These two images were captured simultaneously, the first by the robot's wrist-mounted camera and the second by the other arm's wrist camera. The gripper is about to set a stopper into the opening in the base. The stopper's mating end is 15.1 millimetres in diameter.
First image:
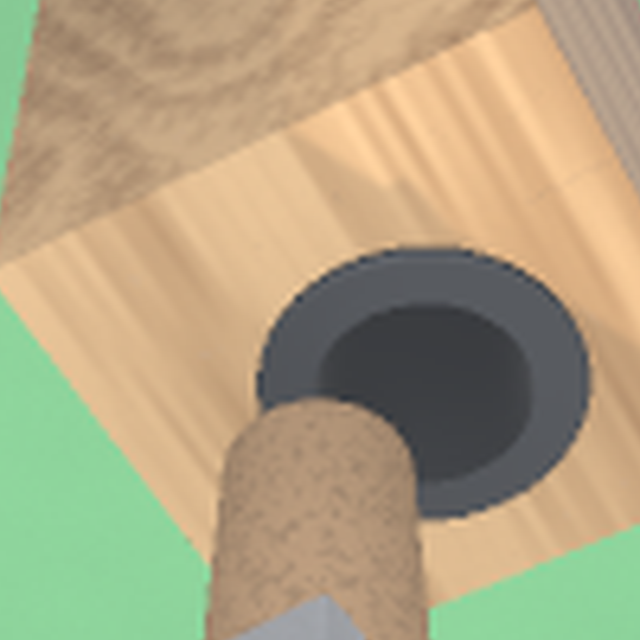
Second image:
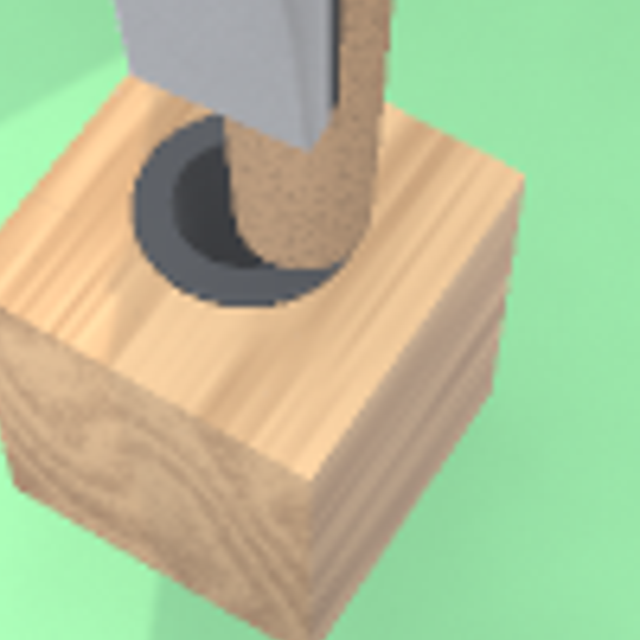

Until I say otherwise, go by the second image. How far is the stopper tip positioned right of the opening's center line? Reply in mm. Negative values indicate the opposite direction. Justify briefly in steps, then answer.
Tip at (303, 211), opening at (248, 202)
Gap along the axis ≈ 6.5 mm
Pushed straight in, it lands at (303, 247)
Its miss has a component of 54.4 px right
Scale that way ≈ 9.77 px/mm
Offset = 54.4 / 9.77 = 5.6 mm
=> 5.6

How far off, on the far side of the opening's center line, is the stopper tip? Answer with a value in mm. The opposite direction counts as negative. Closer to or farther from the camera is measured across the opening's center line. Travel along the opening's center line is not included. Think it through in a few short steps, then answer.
The second image: tip at (303, 211), opening at (248, 202)
The first image: tip at (318, 477), opening at (423, 396)
Let g be the gap along the axis, d the offset away from the second image's camera, and s the offset to the right in the second image
s ≈ 5.6 mm
In the second image it looks -1.1 mm out along the axis: 0.56 g + 0.83 d - 0.02 s = -1.1
In the first image it looks -7.7 mm across the axis (right is positive): 0.86 d - 0.52 s = -7.7
Solving: g = 6.5 mm, d = -5.6 mm
=> -5.6
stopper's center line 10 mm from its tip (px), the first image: (317, 569)
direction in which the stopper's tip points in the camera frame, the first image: [0.00, -0.65, 0.76]
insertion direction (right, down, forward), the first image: [0.00, -0.65, 0.76]
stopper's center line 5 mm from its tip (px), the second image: (303, 182)
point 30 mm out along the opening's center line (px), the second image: (239, 13)
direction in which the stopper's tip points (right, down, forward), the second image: [-0.03, 0.43, 0.90]
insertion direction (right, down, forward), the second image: [-0.03, 0.43, 0.90]
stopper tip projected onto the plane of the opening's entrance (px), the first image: (318, 422)
